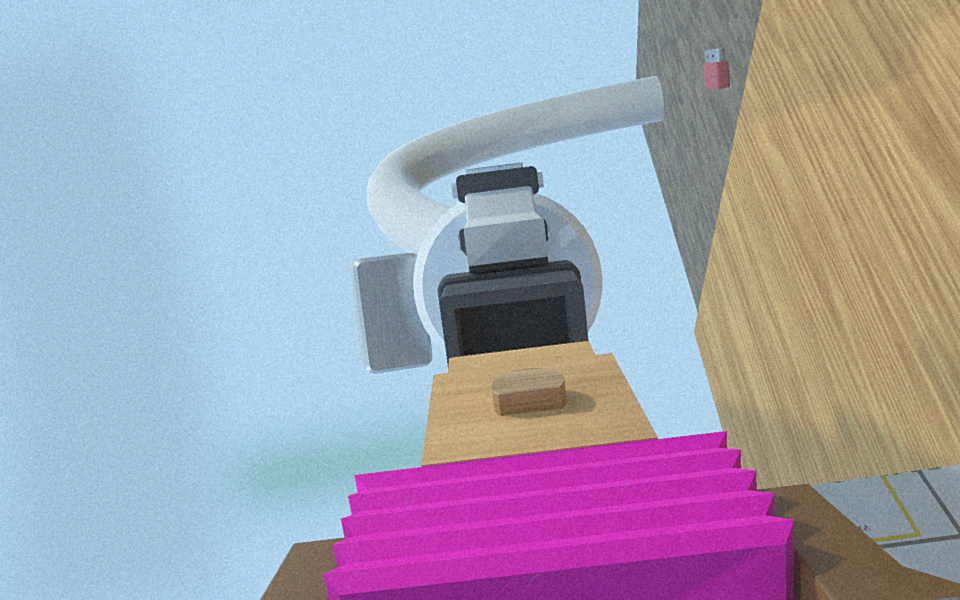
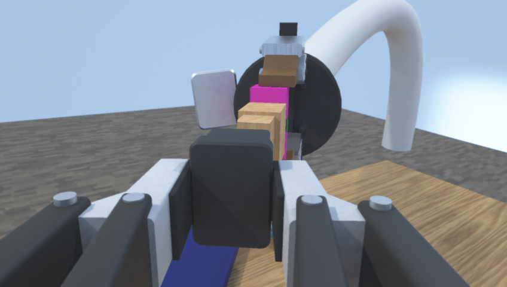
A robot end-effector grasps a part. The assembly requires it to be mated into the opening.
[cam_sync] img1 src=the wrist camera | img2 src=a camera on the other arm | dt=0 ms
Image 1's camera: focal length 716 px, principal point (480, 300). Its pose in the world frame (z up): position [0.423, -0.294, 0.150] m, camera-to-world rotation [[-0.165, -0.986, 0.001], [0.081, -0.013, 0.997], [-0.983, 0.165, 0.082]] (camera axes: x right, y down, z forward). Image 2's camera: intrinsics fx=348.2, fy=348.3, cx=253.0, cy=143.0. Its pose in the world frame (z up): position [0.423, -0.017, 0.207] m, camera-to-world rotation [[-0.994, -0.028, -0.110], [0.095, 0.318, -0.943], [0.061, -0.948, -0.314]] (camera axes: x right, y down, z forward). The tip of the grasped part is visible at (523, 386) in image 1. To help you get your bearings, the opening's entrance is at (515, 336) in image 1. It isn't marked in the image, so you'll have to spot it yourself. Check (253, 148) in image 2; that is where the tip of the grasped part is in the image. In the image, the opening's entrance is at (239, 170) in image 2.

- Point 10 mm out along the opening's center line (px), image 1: (517, 347)
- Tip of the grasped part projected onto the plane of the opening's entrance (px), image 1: (517, 348)

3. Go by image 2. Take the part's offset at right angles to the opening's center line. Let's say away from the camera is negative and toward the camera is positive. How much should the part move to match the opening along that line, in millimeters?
-0.8 mm

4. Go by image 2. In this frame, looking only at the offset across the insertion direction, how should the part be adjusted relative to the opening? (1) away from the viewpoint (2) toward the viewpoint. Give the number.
1

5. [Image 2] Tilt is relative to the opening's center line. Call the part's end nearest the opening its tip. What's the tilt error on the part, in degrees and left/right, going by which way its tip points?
6° left

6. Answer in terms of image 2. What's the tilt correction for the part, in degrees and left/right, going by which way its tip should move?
6° right
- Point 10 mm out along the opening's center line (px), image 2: (242, 162)
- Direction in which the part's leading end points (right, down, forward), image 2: [-0.18, 0.26, -0.95]
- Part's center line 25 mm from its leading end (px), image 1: (534, 452)
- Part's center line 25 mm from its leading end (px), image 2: (261, 135)
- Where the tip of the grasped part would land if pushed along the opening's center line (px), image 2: (246, 170)
